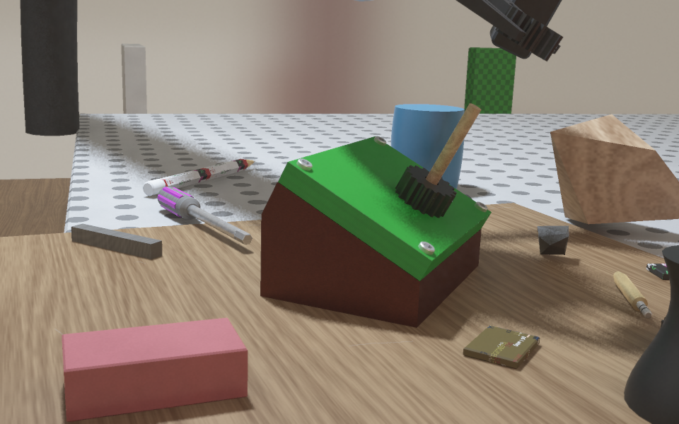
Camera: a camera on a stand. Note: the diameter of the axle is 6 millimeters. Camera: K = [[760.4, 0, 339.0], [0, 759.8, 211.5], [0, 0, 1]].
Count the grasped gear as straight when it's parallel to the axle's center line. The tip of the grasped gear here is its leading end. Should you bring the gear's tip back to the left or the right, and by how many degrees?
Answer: The right, 2.3°
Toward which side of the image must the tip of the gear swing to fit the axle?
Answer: Right
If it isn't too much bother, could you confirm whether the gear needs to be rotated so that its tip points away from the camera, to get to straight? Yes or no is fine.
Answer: Yes
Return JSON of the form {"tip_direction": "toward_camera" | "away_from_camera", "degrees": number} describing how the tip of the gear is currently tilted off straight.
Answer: {"tip_direction": "toward_camera", "degrees": 4.5}
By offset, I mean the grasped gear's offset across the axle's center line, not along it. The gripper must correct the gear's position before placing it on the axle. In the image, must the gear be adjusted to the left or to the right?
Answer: To the left
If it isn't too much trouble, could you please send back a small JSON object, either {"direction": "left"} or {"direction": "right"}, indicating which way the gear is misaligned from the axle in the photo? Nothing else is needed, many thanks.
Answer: {"direction": "right"}
